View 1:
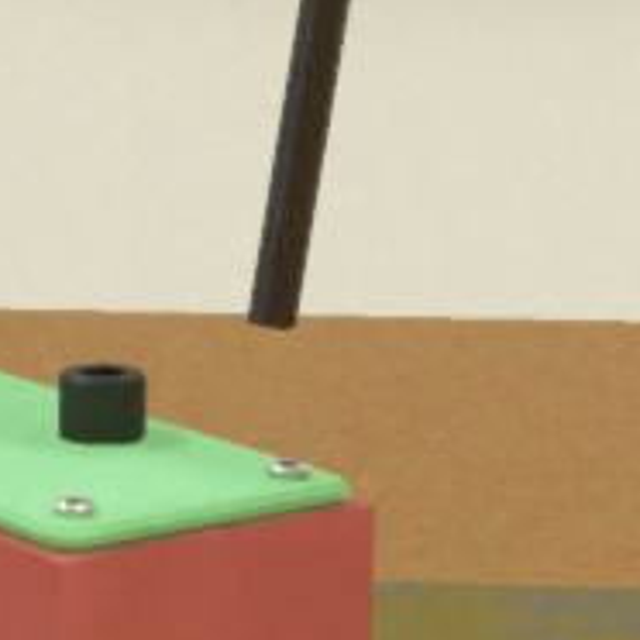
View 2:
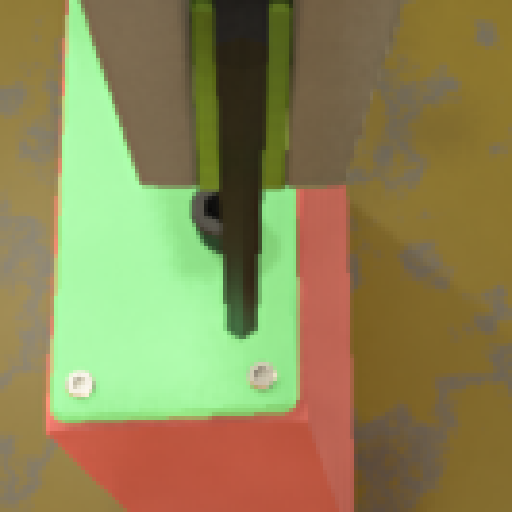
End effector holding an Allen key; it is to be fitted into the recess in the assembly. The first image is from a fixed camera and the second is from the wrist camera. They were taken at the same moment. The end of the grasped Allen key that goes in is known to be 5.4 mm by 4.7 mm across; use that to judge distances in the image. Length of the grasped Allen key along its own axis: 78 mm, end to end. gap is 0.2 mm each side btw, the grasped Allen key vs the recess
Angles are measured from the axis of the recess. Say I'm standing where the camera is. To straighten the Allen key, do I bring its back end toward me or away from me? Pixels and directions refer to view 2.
Away
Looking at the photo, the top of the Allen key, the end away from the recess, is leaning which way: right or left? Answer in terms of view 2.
right
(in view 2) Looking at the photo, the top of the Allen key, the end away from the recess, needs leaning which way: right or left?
left
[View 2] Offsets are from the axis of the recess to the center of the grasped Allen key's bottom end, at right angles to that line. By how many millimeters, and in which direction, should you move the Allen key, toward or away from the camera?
24 mm away from the camera
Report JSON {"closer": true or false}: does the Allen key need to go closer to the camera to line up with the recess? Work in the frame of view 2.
{"closer": false}
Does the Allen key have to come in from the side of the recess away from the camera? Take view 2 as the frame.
No
